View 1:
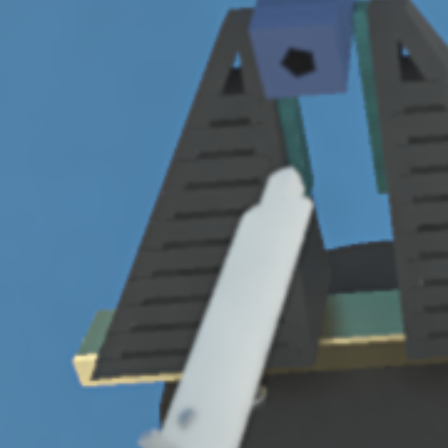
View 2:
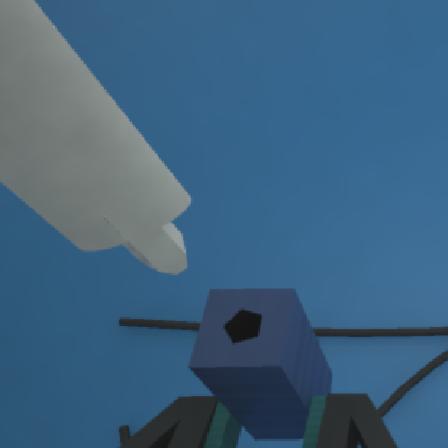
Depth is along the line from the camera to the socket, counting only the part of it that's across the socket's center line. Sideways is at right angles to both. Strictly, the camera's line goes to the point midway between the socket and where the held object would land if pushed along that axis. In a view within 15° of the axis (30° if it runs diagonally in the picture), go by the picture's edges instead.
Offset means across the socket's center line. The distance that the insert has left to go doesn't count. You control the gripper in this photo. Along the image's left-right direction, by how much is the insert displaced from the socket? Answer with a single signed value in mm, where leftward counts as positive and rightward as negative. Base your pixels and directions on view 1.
-1.1 mm

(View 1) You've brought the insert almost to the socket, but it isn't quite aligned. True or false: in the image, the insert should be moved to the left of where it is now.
True

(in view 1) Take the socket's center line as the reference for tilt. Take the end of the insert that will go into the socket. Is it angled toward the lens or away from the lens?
Toward the lens

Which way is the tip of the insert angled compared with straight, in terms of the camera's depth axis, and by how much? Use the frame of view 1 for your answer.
Toward the camera, 3°

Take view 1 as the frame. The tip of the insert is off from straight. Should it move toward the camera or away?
away

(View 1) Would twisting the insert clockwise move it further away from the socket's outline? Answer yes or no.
No

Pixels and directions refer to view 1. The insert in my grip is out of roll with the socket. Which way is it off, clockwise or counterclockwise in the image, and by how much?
Counterclockwise, by 24°.

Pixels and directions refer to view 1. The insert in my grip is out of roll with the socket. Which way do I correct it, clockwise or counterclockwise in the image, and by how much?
Clockwise, by 24°.

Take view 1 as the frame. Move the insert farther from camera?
No

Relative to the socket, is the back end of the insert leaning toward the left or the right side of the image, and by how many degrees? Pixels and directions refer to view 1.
Toward the left side, 6 degrees
